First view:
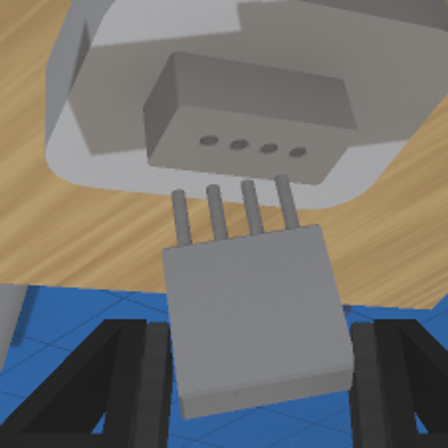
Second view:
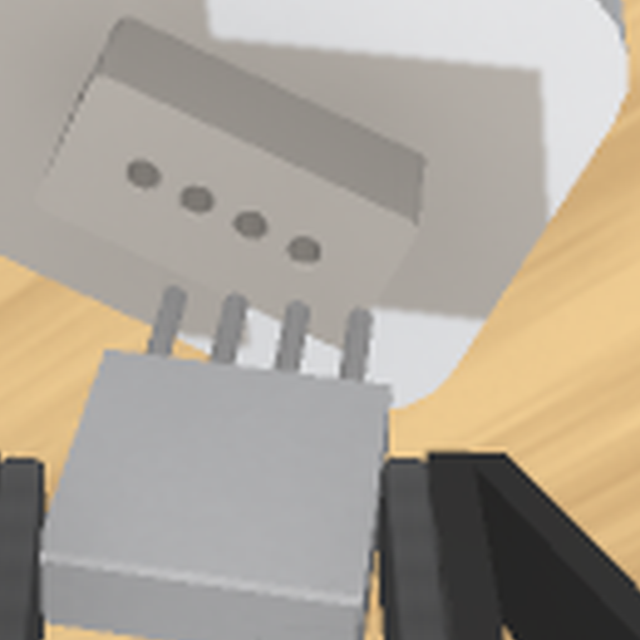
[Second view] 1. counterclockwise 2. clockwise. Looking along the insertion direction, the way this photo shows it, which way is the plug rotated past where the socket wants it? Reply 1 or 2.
1
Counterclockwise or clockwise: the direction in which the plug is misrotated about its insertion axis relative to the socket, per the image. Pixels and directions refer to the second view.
counterclockwise
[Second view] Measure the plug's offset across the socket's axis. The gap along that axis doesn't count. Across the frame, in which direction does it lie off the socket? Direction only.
right
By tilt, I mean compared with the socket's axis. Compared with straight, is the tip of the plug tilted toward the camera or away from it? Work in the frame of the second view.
The tip is tilted 2° toward the camera.
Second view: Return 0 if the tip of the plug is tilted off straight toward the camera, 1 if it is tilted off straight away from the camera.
0
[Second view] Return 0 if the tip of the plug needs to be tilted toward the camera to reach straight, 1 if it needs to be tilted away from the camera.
1
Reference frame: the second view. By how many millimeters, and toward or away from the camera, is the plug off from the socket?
1.3 mm away from the camera.
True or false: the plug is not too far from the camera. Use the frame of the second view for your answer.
False
